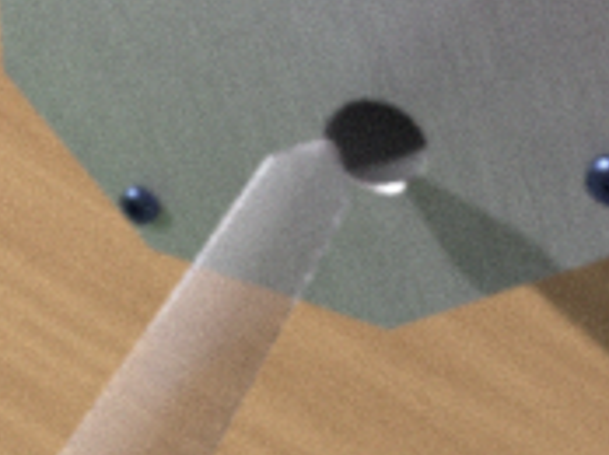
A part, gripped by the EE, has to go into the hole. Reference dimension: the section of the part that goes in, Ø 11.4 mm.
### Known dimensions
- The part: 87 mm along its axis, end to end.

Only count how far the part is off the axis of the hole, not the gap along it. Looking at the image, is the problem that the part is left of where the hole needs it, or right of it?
It's left of it.

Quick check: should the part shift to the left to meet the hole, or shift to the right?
It should shift to the right.

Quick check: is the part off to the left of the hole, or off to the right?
It's off to the left.

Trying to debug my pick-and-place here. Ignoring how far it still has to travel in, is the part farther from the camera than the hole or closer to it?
Closer
